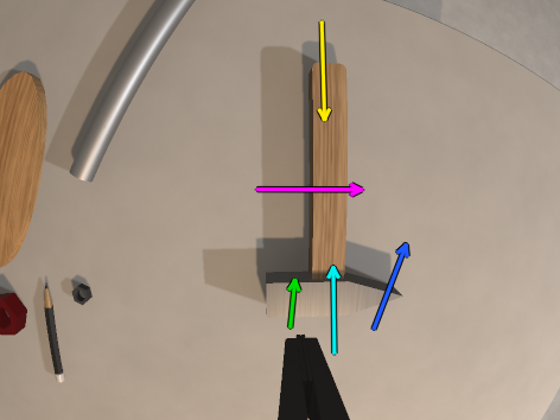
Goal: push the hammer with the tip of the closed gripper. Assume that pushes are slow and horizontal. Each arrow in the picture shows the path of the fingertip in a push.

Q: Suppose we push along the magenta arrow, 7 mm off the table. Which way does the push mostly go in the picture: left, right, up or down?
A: right

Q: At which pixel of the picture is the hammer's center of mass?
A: (321, 282)

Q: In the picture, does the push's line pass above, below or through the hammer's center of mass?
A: Above it

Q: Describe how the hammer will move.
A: It slides, and turns clockwise by about 30° (seen from above).
